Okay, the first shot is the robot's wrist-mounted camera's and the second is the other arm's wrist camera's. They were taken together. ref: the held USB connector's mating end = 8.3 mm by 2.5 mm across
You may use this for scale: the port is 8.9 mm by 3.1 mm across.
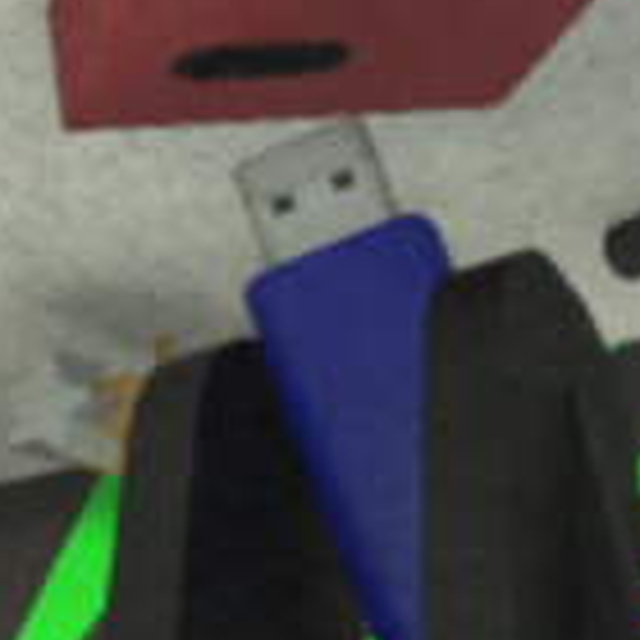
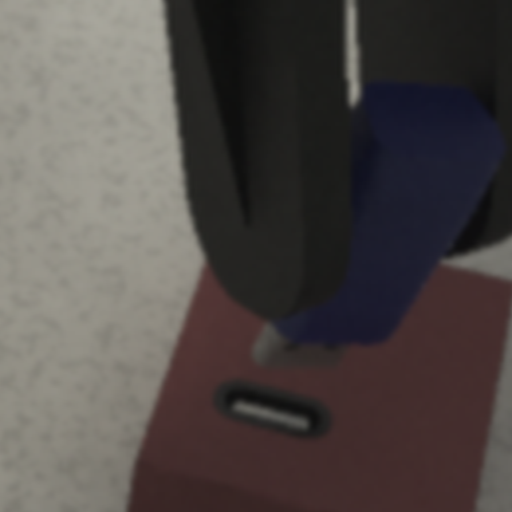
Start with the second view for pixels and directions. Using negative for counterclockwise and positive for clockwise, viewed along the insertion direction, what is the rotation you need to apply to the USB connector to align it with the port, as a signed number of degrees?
+26.8°

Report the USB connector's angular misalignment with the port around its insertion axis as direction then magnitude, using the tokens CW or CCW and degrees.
CCW 26.8

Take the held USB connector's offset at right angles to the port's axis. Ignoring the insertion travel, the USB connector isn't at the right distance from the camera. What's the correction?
Bring it closer to the camera.

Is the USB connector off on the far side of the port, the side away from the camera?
Yes

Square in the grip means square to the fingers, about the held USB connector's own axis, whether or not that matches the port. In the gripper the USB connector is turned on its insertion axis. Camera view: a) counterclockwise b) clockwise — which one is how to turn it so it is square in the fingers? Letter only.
a
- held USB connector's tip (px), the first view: (296, 144)
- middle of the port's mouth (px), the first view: (261, 60)
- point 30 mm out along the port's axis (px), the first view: (349, 569)
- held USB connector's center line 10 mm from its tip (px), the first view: (358, 304)
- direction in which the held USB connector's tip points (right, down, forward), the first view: [-0.36, -0.89, 0.27]
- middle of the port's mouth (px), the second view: (272, 409)
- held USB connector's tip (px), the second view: (294, 358)
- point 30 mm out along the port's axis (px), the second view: (333, 155)
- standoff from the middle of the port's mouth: 5.8 mm
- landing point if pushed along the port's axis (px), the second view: (284, 402)
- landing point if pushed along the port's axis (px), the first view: (280, 51)

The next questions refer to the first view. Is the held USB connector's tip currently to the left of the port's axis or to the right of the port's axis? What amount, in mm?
1.1 mm right

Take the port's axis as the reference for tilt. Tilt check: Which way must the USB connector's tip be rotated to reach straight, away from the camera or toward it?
The tip must be rotated 3.8° away from the camera.

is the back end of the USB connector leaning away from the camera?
yes
